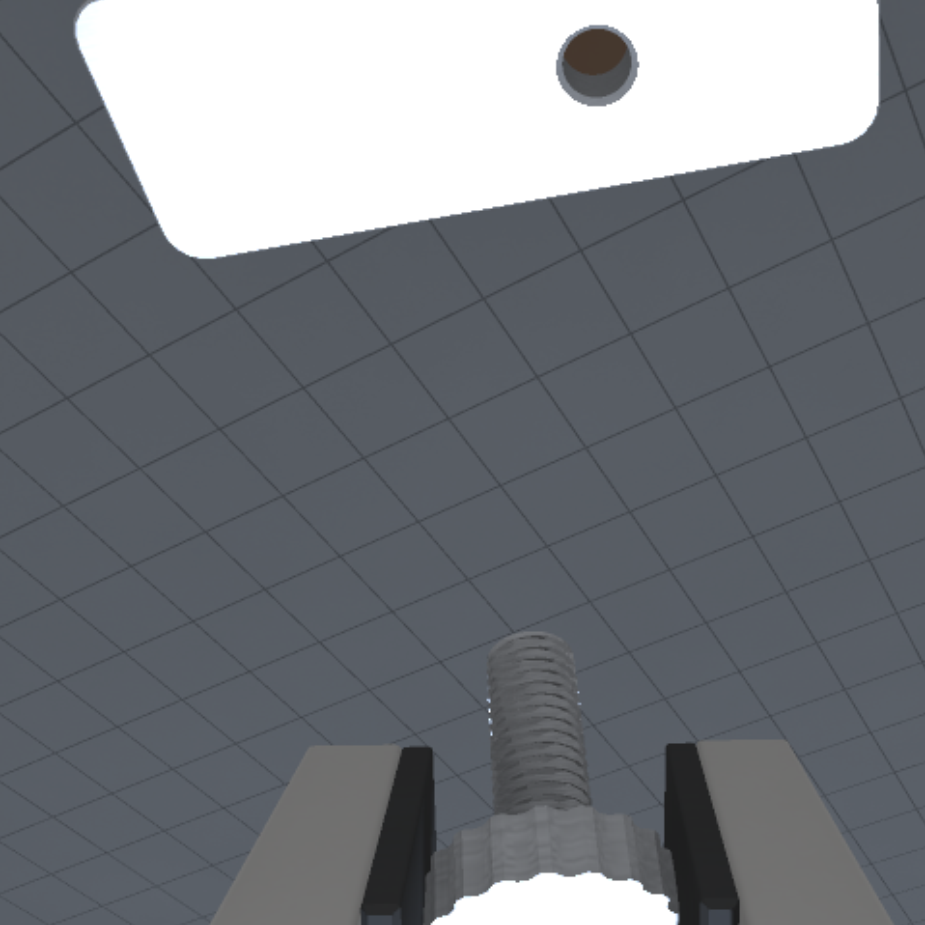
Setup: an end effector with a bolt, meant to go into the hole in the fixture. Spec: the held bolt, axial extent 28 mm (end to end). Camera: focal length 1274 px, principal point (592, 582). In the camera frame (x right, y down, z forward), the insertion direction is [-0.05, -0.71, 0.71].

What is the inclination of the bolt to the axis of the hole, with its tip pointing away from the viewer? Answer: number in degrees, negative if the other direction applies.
-1
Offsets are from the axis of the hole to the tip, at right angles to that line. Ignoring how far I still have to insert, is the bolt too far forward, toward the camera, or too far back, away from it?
It's too far back.
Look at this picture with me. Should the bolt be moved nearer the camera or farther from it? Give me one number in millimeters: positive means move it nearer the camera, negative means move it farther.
+19.6 mm
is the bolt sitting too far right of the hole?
no
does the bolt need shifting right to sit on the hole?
yes
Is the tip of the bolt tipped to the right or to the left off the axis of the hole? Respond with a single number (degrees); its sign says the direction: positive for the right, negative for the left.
-3
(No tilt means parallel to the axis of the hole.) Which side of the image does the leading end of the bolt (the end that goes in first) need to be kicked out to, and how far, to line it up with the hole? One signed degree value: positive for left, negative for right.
-3°
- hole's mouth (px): (597, 66)
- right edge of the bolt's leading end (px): (573, 654)
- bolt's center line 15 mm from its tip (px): (541, 798)
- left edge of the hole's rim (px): (562, 69)
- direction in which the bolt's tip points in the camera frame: [-0.10, -0.71, 0.70]
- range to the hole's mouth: 16.6 cm
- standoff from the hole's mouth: 77.0 mm
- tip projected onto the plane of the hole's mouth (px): (519, 220)
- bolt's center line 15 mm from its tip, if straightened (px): (533, 798)
